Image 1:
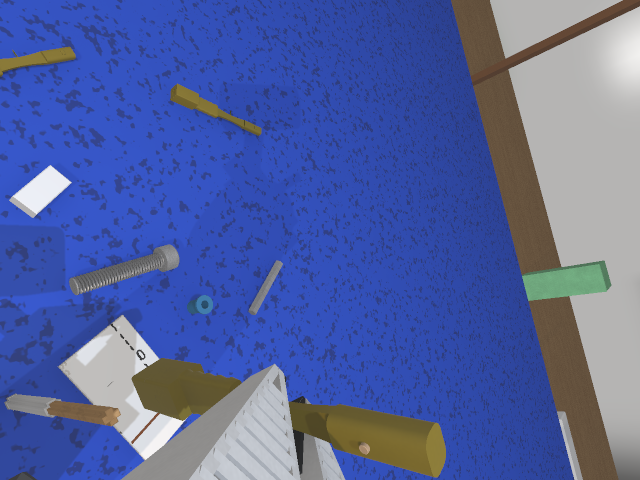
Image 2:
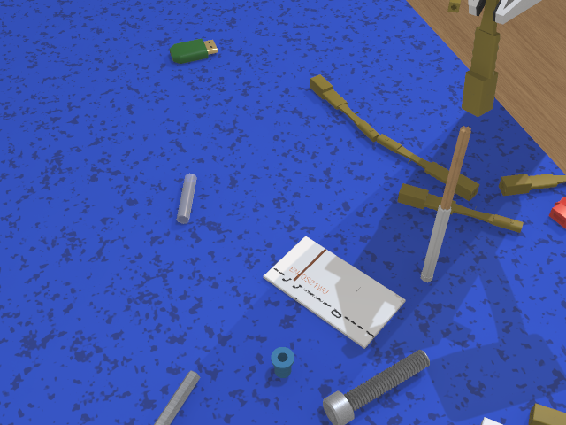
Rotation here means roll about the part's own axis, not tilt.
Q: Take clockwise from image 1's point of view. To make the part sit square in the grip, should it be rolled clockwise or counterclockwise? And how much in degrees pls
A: counterclockwise, 19°

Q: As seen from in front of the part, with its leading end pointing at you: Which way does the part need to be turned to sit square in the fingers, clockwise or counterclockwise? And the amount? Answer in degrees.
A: clockwise, 19°
